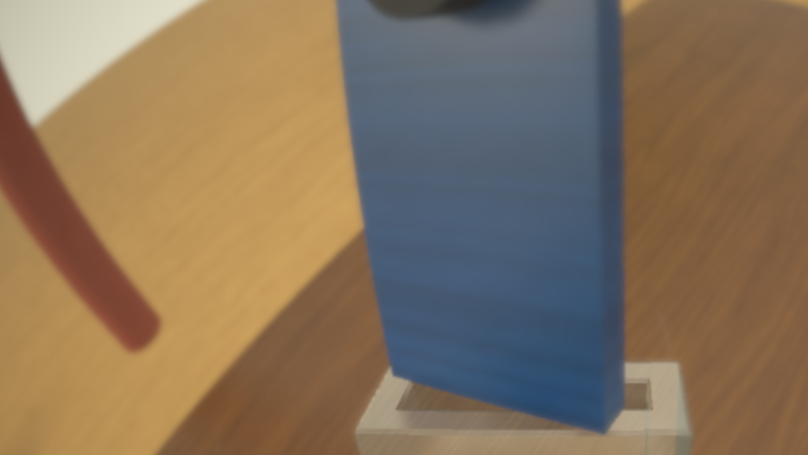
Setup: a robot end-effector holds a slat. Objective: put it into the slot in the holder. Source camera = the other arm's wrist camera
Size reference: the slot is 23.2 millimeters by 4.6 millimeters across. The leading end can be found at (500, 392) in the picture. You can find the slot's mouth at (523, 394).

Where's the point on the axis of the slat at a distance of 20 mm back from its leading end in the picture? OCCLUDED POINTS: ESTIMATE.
(476, 174)

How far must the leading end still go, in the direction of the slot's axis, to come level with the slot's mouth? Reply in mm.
1 mm

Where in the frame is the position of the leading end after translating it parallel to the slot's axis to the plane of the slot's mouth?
(501, 404)

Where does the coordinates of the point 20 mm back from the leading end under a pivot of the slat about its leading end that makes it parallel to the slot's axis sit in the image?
(476, 174)

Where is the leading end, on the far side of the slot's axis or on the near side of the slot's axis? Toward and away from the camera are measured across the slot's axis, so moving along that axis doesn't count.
near side

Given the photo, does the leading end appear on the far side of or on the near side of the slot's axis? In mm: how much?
near side, 1 mm

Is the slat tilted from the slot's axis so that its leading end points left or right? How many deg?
0 deg

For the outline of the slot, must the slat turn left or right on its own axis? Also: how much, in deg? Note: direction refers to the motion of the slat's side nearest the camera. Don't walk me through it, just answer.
right, 24 deg

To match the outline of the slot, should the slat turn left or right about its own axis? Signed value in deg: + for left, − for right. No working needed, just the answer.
-24

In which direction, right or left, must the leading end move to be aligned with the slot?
right

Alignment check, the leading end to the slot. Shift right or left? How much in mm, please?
right, 2 mm
